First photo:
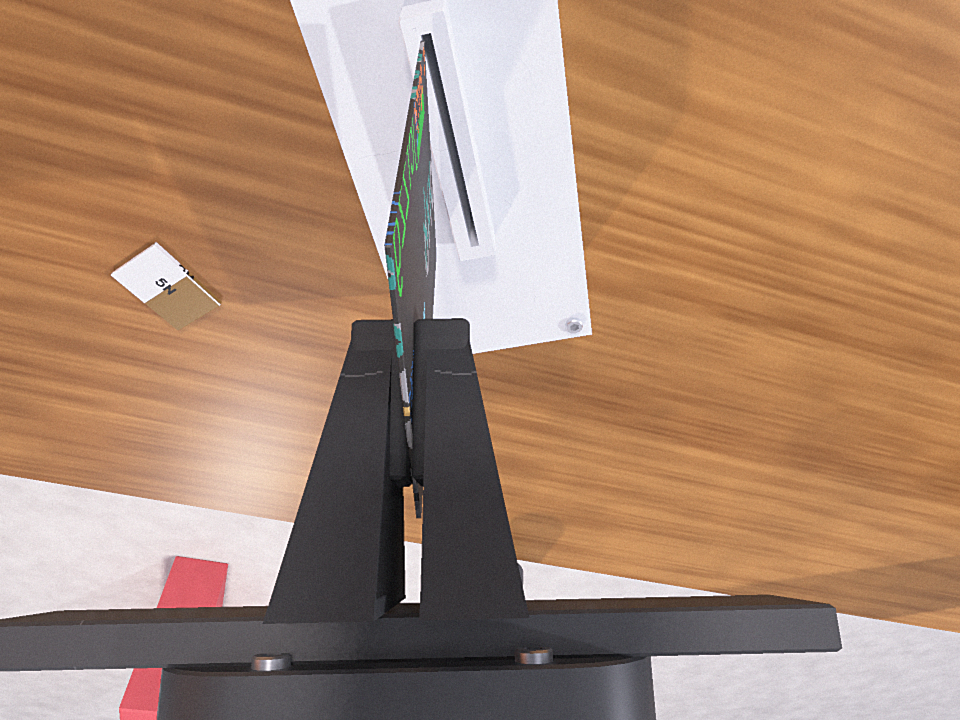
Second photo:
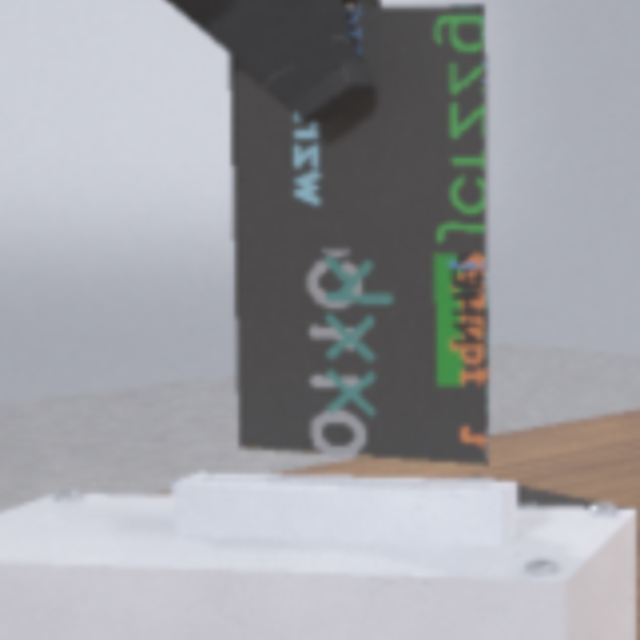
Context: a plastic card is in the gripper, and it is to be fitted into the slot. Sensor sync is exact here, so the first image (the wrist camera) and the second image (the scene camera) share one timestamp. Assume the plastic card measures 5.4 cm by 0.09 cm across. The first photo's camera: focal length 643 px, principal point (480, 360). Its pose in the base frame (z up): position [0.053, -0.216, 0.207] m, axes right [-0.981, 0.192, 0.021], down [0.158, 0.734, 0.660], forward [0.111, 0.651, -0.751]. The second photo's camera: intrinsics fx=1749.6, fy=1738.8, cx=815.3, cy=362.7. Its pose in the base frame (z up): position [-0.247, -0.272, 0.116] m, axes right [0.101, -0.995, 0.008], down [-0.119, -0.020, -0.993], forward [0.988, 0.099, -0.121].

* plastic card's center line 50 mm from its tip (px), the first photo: (419, 271)
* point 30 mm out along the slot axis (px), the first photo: (451, 210)
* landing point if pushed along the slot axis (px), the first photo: (430, 152)
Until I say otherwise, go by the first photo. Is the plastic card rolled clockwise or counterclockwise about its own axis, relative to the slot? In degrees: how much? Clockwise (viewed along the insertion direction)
clockwise, 10.8°
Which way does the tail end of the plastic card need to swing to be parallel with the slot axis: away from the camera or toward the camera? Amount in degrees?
away, 0.3°
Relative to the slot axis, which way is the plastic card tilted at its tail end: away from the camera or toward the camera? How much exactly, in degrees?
toward, 0.3°
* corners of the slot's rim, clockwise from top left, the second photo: (202, 479), (208, 476), (490, 484), (486, 487)
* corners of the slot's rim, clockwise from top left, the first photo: (420, 35), (431, 32), (479, 245), (470, 247)
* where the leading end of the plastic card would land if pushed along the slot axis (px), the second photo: (362, 476)
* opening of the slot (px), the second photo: (346, 481)
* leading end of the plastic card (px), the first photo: (429, 159)
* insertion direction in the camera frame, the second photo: [-0.01, 0.99, 0.12]
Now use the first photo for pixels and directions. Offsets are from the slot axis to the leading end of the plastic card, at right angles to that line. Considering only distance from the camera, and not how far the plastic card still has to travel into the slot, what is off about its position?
It is too far from the camera
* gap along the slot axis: 3.8 mm
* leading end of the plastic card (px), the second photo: (361, 457)
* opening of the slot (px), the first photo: (453, 152)
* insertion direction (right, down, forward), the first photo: [-0.02, -0.66, 0.75]
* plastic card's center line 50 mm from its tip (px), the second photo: (357, 198)
